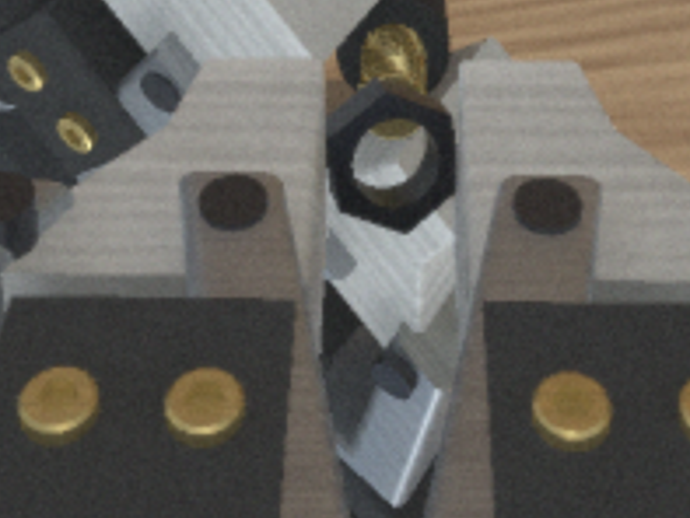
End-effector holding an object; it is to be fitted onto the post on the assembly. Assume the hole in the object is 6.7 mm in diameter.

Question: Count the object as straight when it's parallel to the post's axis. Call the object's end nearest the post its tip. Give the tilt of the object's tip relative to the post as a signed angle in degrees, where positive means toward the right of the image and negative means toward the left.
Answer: -11°
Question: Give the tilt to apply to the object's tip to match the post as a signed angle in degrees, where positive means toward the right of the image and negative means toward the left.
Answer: +11°
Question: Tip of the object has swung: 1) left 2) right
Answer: 1
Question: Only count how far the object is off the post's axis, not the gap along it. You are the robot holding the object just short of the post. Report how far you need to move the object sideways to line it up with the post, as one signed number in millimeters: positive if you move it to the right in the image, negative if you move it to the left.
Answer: +0.6 mm
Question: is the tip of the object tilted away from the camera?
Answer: yes
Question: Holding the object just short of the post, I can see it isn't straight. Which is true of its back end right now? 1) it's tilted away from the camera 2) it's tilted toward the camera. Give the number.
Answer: 2
